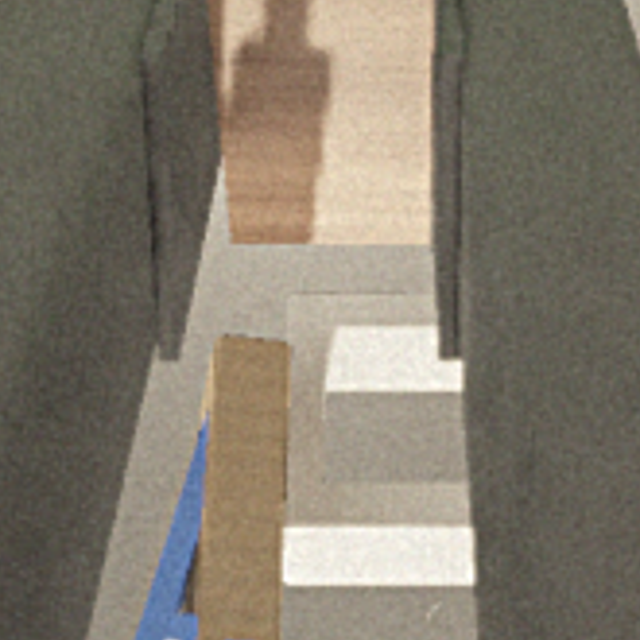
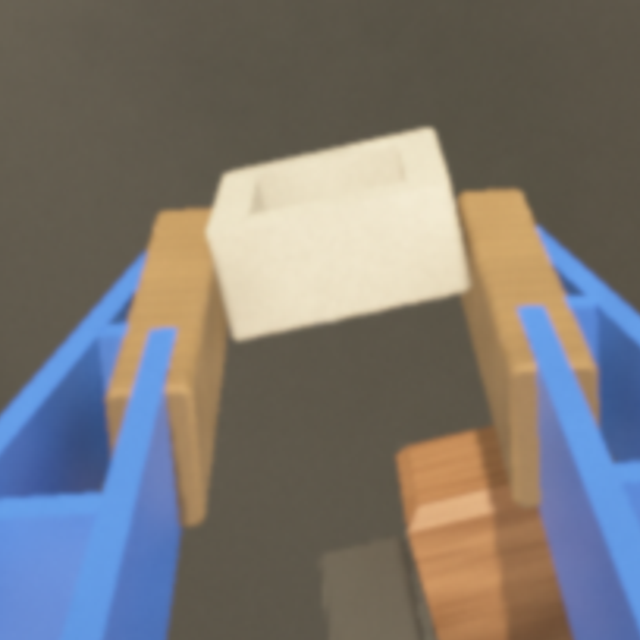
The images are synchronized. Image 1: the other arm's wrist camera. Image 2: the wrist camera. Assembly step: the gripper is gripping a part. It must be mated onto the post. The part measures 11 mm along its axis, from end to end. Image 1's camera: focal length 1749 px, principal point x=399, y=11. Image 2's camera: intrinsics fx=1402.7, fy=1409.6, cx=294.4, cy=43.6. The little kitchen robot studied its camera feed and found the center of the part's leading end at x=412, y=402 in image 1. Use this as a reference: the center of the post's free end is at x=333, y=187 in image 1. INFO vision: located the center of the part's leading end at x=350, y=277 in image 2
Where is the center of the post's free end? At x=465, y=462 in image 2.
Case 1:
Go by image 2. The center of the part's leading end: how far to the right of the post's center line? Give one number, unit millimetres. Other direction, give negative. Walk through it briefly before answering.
Leading end at x=350, y=277, post at x=465, y=462
Gap along the axis ≈ 26.8 mm
Pushed straight on, it lands at x=409, y=488
Its miss has a component of 60.8 px to the left
Scale that way ≈ 8.72 px/mm
Offset = 60.8 / 8.72 = 7.0 mm
Final answer: -7.0

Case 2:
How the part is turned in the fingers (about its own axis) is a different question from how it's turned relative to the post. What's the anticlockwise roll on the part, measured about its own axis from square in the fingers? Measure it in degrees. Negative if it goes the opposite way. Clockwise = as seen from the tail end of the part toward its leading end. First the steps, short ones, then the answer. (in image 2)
Across its leading end, its midline runs from x=240, y=301 to x=462, y=253
Square in the fingers, that would run from x=240, y=301 to x=462, y=252
So it's rolled about 1° clockwise
Final answer: -1

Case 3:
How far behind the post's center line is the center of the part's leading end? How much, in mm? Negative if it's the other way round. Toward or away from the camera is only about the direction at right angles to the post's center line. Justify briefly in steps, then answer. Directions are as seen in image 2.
Image 2: leading end at x=350, y=277, post at x=465, y=462
Image 1: leading end at x=412, y=402, post at x=333, y=187
Let g be the gap along the axis, d the offset away from image 2's camera, and s the offset to the right in image 2
s ≈ -7.0 mm
In image 2 it looks 21.5 mm out along the axis: 0.85 g + 0.53 d + 0.01 s = 21.5
In image 1 it looks 20.5 mm out along the axis: 0.69 g - 0.72 d - 0.07 s = 20.5
Solving: g = 26.7 mm, d = -2.2 mm
Final answer: -2.2

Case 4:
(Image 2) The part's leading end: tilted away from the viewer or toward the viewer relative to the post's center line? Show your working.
Leading end at x=350, y=277
10 mm back along its center line: x=330, y=190
If it were straight, that would be at x=327, y=193
The difference has a component of 3.3 px away from the viewer
At about 3.26 px/mm, that's 3.3 / 3.26 = 1.0 mm
Its tail end leans asin(1.0 / 10) = 6° that way, so its leading end points toward the viewer
Final answer: toward

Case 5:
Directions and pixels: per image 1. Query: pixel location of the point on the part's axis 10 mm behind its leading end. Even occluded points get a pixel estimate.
x=408, y=456

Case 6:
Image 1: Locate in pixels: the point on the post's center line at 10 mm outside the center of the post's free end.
x=335, y=265

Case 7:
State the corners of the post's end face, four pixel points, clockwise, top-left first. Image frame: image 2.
x=408, y=446, x=509, y=421, x=527, y=479, x=418, y=506

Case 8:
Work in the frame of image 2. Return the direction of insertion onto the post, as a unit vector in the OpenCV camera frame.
[0.26, 0.93, 0.24]

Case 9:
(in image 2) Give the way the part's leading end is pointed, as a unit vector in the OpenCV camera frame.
[0.23, 0.96, 0.15]

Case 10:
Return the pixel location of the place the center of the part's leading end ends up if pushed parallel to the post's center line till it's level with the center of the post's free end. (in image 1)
x=414, y=207

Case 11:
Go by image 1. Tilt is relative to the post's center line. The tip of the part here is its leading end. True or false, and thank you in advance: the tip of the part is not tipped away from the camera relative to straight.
True

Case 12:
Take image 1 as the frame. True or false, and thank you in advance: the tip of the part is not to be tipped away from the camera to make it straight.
False
